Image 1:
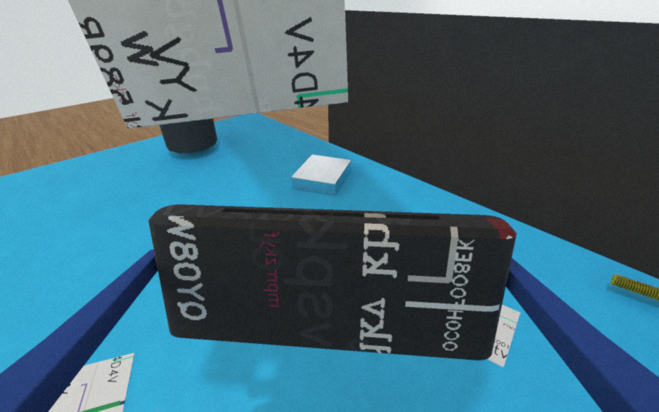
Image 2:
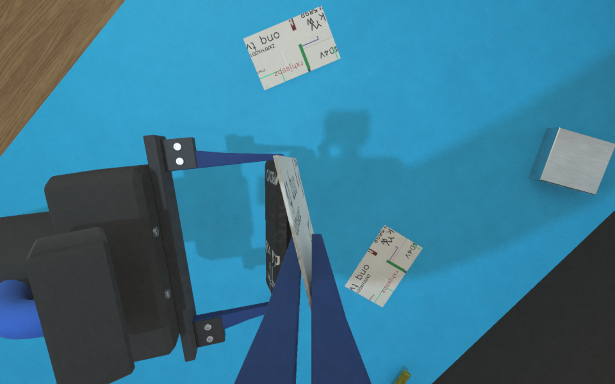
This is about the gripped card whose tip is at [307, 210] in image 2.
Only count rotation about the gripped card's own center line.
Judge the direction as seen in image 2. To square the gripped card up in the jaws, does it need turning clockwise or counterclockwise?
clockwise

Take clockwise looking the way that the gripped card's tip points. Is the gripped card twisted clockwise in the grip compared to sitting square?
no

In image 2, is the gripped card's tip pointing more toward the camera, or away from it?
away
